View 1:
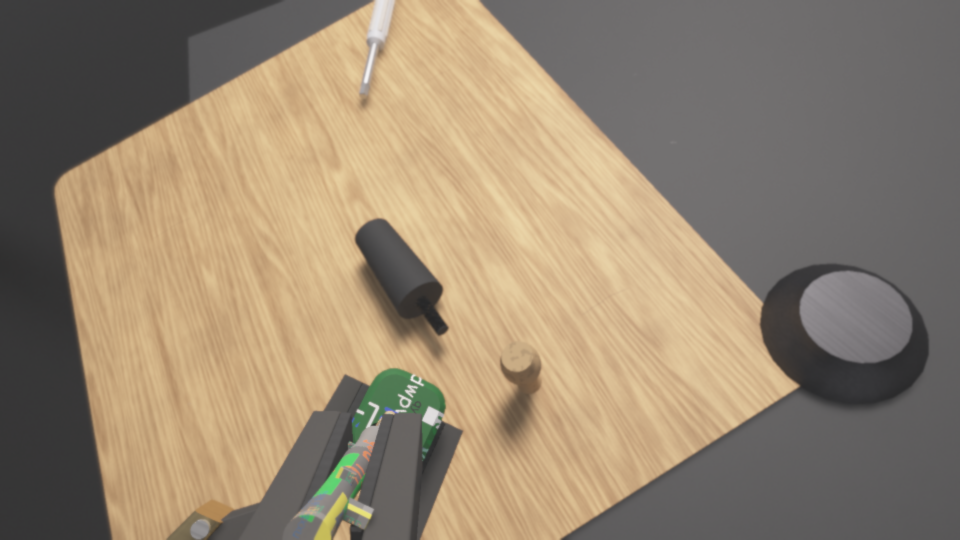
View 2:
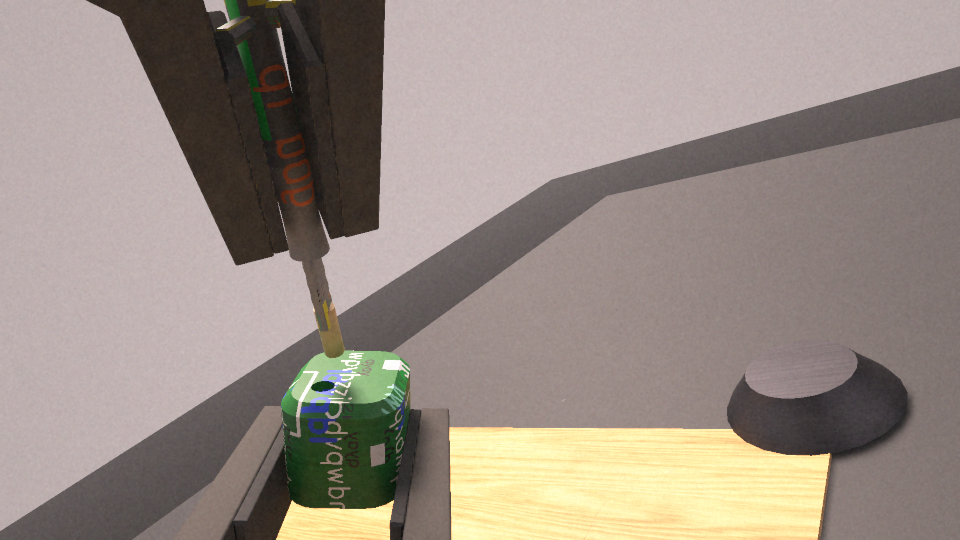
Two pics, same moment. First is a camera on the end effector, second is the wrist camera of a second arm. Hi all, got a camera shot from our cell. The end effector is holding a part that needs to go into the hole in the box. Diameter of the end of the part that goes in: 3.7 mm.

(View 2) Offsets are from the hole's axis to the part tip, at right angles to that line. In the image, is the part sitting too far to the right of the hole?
Yes

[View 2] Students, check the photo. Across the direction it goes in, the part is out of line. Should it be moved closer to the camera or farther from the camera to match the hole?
Closer

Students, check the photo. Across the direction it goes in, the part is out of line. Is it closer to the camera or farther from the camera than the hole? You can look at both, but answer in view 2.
Farther

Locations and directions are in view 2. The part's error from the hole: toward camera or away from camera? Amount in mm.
Away from camera, 3.8 mm.

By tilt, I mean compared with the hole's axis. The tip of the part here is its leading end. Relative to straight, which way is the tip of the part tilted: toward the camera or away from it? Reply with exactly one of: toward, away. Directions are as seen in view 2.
away

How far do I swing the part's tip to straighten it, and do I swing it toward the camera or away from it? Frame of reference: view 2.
16°, toward the camera

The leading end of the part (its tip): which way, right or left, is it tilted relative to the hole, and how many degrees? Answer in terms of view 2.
Right, 8°

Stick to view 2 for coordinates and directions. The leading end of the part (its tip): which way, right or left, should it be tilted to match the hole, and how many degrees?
Left, 8°

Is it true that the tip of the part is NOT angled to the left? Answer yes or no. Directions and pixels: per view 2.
yes
